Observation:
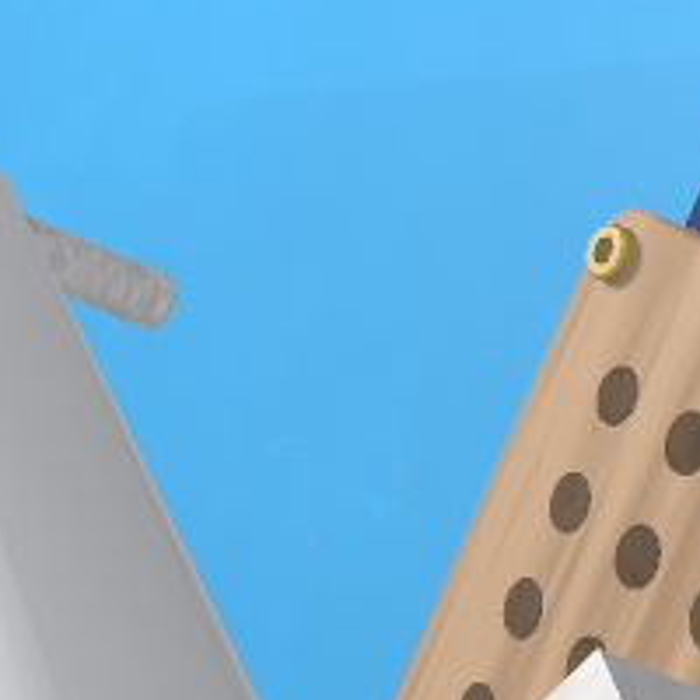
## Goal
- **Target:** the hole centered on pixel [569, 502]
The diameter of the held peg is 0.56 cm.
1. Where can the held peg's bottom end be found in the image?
(161, 304)

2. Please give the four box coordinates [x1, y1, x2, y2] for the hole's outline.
[549, 471, 590, 533]

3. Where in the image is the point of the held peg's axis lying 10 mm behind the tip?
(72, 266)

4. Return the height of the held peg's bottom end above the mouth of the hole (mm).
50.3 mm

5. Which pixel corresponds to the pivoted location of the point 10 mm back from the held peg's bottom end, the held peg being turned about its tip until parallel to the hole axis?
(68, 271)

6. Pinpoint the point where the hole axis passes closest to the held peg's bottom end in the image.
(134, 352)

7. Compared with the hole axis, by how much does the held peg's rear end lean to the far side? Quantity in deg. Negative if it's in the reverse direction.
-2

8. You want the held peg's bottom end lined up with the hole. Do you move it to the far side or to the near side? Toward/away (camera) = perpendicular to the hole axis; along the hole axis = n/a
Far side

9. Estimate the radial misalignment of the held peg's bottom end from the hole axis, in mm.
5.9 mm
